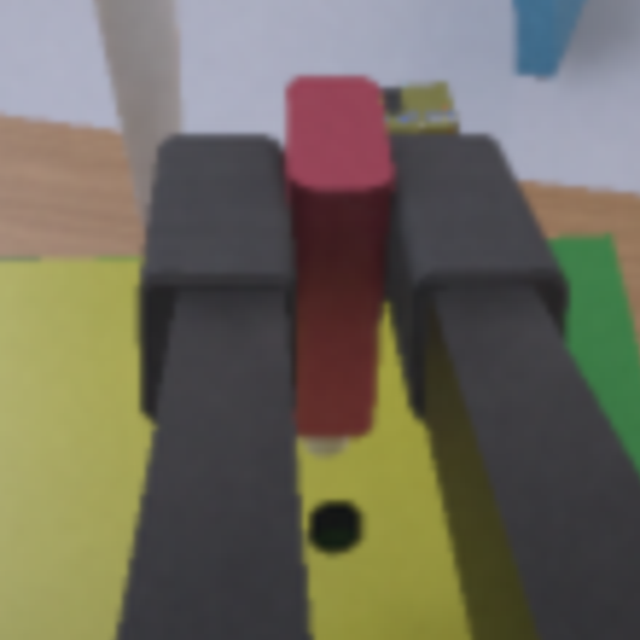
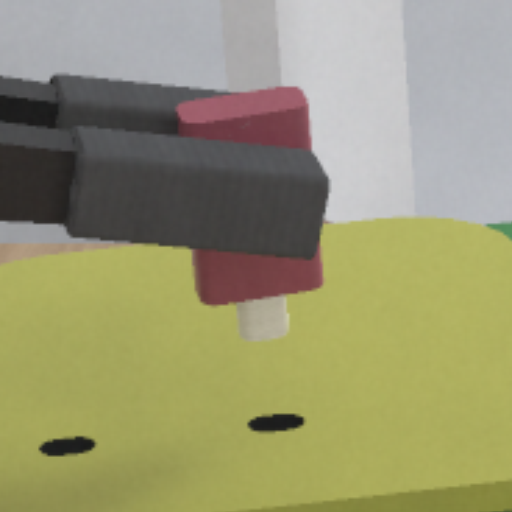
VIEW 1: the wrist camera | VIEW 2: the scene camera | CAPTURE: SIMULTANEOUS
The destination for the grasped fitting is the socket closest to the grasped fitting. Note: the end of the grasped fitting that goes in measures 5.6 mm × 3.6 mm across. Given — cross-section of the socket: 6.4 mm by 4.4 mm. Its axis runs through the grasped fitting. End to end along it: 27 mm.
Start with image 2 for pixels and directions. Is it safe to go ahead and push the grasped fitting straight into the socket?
No. Tilt the grasped fitting's top 5 degrees further from the camera, pivoting on its tip. Twist it 3 degrees clockwise, as seen from its top. Move the grasped fitting 0.6 mm to the right. Then guide it straight in.
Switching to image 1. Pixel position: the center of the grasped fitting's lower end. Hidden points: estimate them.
(324, 432)
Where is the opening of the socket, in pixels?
(335, 526)
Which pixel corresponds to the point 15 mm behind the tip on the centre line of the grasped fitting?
(331, 275)
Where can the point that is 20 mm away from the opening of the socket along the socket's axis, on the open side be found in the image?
(322, 330)
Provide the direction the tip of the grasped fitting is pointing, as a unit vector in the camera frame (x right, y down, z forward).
[0.00, 0.88, 0.47]
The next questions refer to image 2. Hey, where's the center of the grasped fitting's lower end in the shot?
(263, 332)
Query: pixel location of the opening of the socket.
(276, 422)
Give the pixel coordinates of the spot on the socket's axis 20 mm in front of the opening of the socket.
(262, 252)
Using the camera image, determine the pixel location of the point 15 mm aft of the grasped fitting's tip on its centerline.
(251, 208)
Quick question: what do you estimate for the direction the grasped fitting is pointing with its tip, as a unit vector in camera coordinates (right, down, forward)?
[0.12, 0.95, 0.30]
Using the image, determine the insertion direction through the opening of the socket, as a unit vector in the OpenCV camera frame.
[0.10, 0.97, 0.22]
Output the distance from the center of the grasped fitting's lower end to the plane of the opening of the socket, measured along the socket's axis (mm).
10.6 mm
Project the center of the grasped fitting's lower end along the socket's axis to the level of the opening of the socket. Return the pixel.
(270, 422)
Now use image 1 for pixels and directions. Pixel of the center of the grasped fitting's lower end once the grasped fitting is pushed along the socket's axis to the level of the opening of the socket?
(330, 531)
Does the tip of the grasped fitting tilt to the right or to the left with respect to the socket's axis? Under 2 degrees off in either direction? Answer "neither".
Left
